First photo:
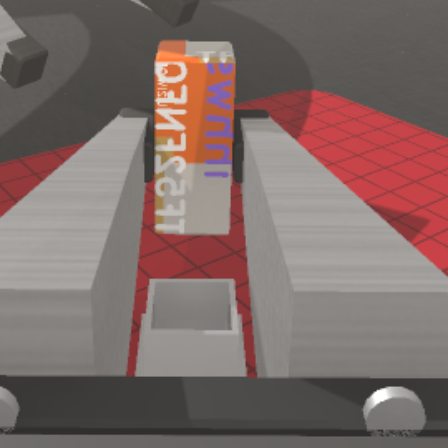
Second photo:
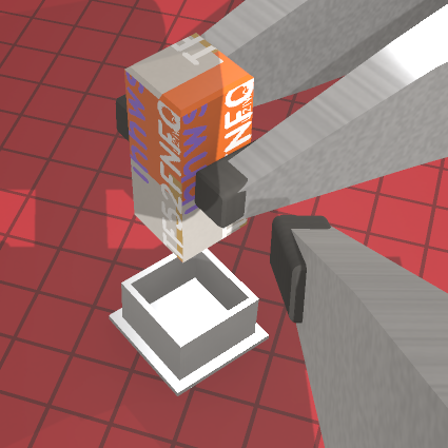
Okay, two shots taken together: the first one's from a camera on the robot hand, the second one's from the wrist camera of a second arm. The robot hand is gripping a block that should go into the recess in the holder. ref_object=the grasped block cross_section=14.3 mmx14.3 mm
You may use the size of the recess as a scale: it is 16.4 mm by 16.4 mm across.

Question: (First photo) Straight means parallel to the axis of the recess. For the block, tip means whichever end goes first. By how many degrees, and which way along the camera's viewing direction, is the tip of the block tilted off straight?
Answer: 2.0° toward the camera

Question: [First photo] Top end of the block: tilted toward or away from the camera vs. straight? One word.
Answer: away

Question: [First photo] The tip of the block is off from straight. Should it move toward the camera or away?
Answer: away
